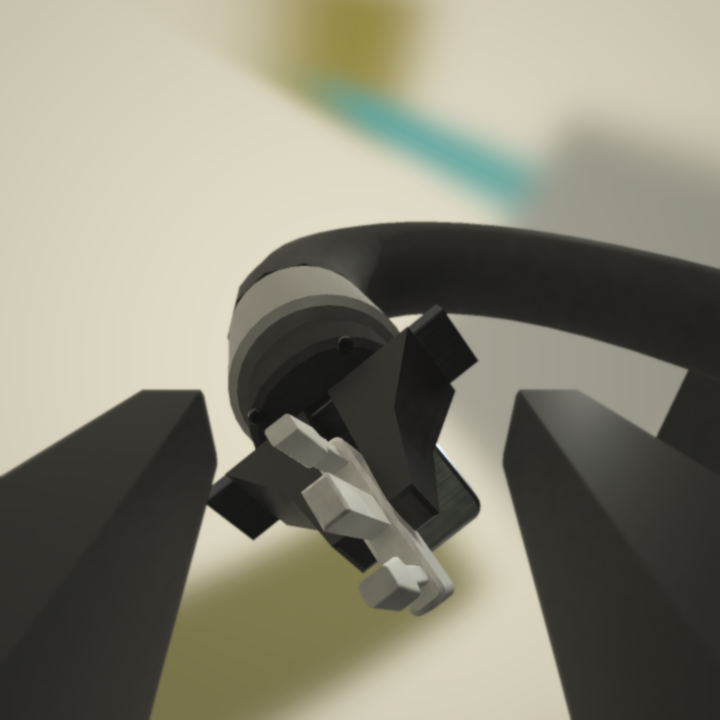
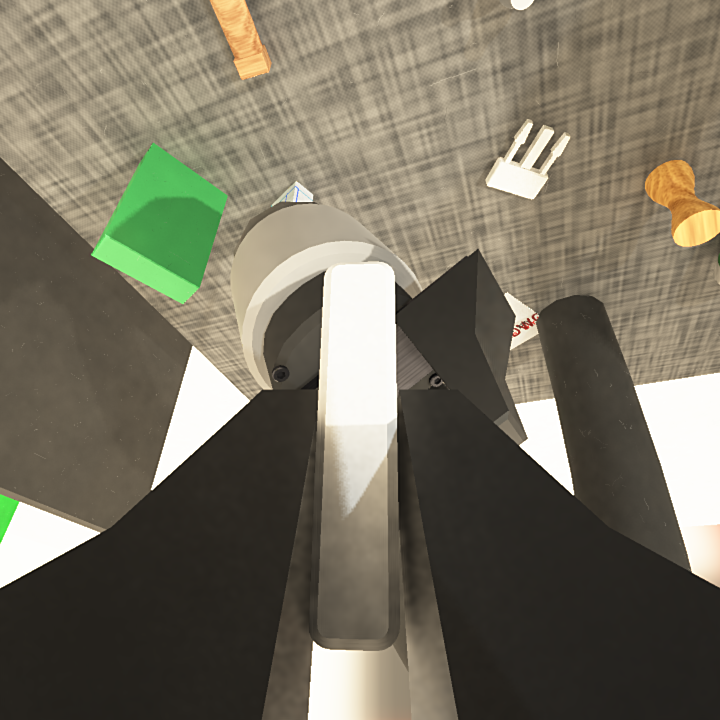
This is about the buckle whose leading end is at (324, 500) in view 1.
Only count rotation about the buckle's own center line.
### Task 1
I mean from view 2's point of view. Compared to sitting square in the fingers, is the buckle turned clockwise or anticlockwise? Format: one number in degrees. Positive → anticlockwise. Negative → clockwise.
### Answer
-1
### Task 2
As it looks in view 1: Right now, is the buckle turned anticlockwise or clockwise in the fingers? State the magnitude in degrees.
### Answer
anticlockwise, 1 deg
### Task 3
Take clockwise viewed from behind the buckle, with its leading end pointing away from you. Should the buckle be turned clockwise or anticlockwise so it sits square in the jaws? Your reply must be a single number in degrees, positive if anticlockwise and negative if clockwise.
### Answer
1
